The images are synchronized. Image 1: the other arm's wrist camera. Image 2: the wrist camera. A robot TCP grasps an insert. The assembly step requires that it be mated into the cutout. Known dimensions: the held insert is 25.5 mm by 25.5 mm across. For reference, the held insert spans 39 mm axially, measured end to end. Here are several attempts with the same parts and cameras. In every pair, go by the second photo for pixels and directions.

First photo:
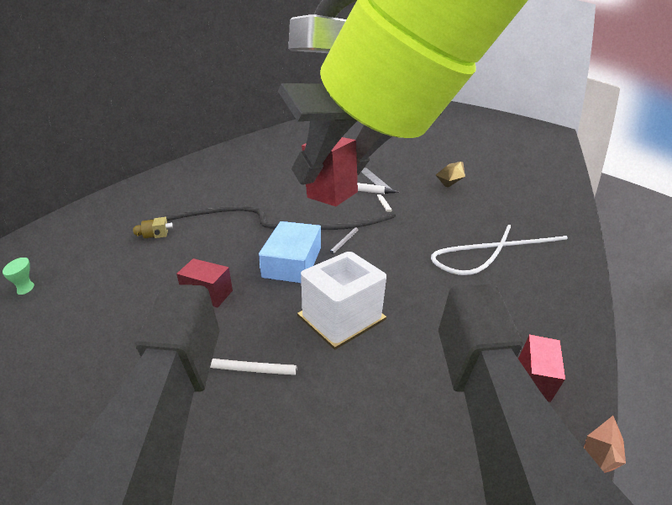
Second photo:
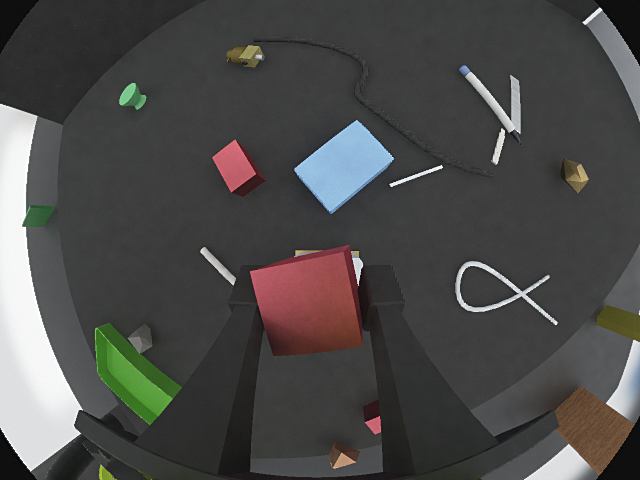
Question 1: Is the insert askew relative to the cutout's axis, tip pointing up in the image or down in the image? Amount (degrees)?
0°
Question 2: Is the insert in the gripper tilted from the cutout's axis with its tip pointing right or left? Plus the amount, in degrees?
Right, 6°
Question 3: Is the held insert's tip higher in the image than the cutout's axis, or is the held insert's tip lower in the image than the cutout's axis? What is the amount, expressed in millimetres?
Higher, 15.8 mm
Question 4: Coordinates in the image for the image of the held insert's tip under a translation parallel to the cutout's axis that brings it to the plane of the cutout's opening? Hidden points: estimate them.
(329, 263)

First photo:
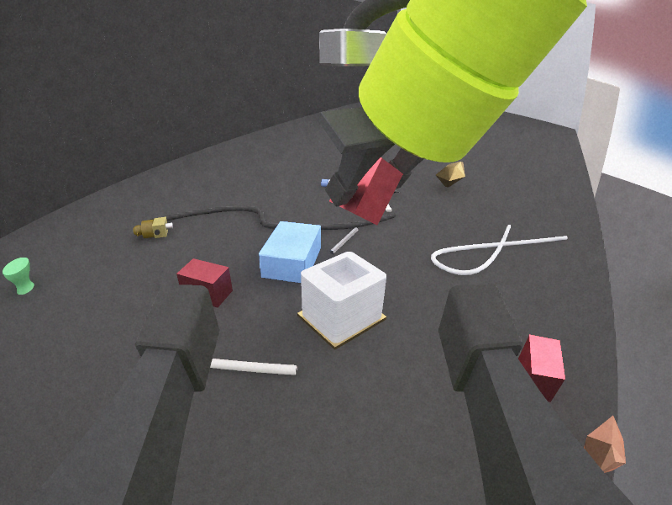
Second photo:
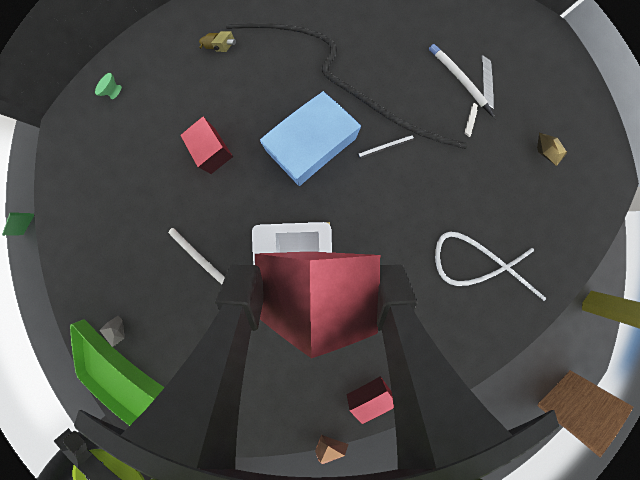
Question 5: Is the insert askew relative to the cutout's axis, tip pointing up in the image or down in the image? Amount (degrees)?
Down, 2°
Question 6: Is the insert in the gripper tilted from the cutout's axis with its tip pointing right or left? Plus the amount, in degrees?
Left, 35°
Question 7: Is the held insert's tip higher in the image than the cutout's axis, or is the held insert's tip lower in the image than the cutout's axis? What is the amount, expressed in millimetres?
Lower, 7.3 mm
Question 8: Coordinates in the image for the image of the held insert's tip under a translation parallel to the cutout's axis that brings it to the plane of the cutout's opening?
(295, 265)

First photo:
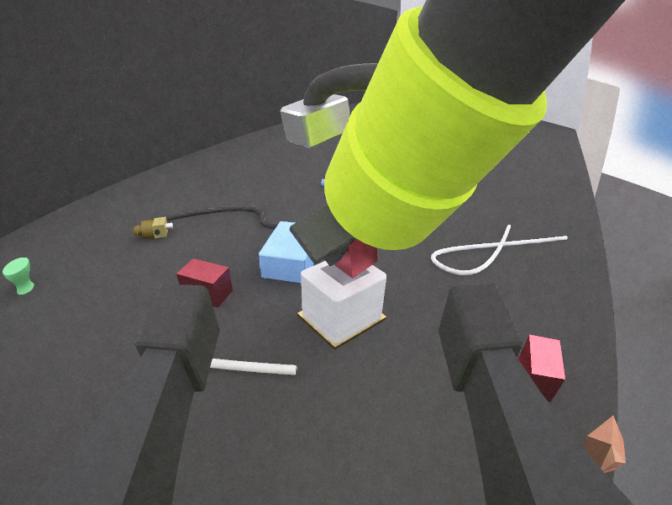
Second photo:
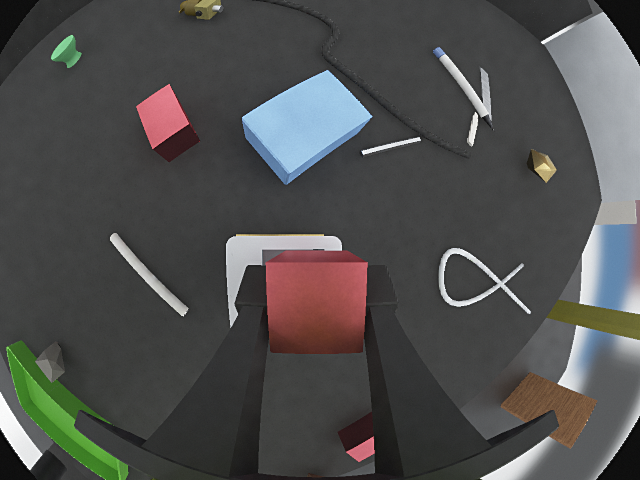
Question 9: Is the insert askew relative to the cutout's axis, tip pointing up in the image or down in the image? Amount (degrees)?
Up, 2°
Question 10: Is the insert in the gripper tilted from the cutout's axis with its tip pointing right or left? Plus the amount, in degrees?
Right, 12°
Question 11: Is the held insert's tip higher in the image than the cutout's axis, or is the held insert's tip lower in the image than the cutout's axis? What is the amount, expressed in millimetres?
Higher, 0.6 mm
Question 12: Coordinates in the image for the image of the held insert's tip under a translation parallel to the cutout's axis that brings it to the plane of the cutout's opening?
(314, 278)

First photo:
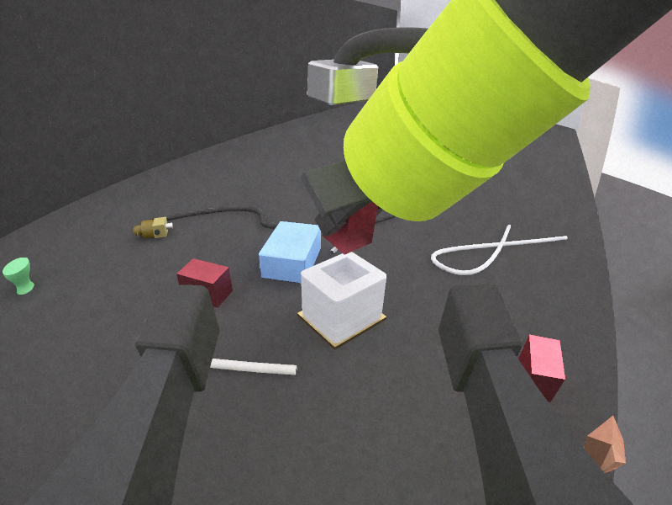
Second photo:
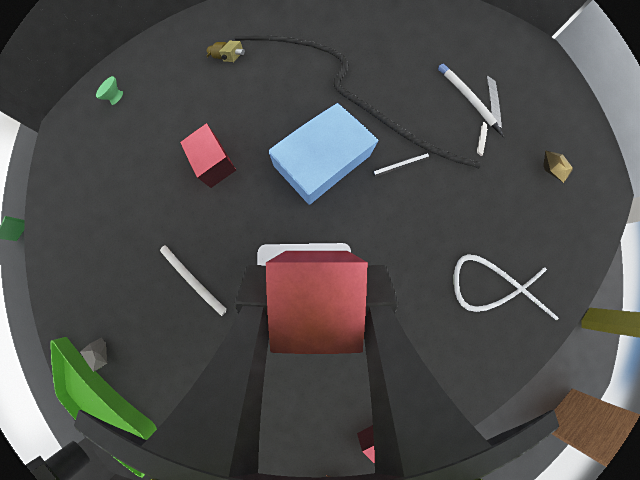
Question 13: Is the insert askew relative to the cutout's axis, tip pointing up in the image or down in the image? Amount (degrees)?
Up, 7°
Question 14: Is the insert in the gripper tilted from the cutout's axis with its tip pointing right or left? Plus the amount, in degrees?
Right, 1°
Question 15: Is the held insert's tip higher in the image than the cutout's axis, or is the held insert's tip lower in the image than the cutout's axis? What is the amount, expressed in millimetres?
Higher, 1.7 mm
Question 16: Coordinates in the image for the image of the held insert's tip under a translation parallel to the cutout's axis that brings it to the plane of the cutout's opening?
(315, 276)

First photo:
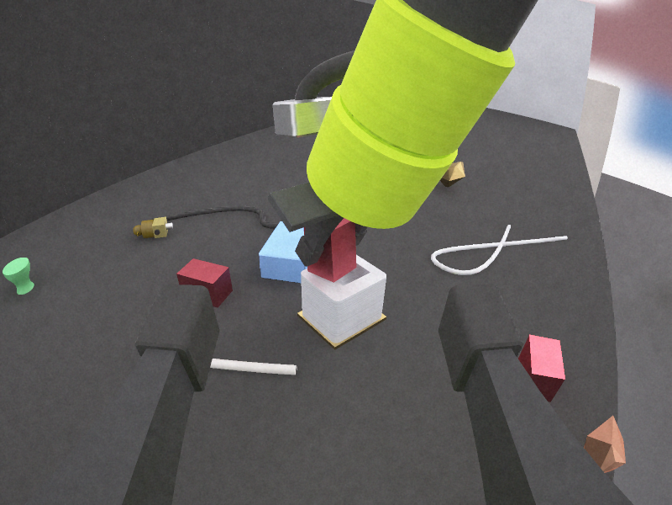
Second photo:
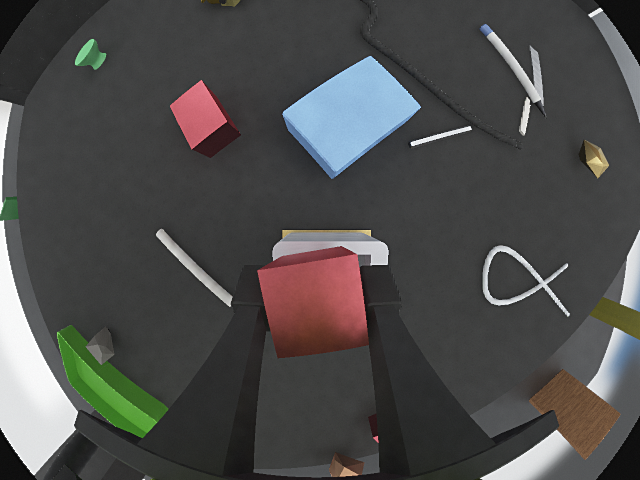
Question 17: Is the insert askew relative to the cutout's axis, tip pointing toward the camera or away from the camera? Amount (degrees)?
Away, 6°
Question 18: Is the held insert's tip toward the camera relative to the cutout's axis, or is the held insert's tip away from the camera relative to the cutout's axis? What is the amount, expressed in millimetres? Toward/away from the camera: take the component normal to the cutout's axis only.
Toward, 4.7 mm
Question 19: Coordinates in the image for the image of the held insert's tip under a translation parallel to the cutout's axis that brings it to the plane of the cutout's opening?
(316, 278)

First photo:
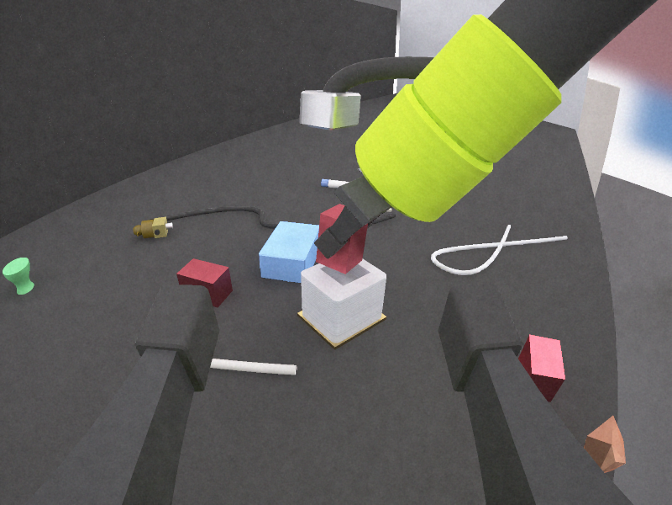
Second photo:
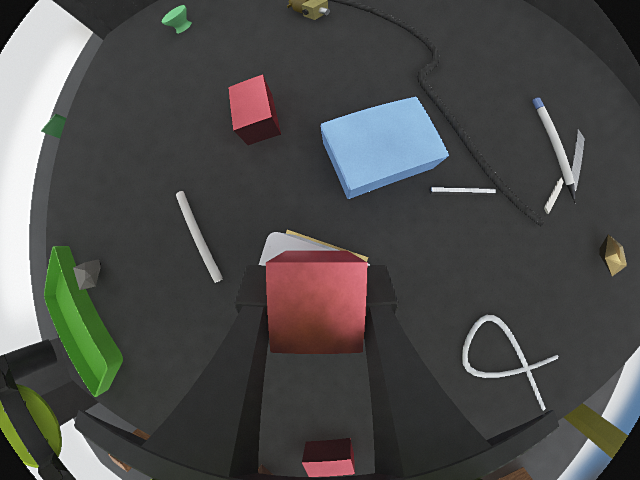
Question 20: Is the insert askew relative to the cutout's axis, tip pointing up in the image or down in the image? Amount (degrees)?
Up, 2°
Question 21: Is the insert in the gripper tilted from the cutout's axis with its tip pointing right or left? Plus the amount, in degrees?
Left, 5°
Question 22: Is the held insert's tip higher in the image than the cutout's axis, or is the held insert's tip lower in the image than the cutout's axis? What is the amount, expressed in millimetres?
Higher, 5.7 mm
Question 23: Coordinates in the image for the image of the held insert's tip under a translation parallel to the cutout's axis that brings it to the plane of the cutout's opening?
(317, 278)
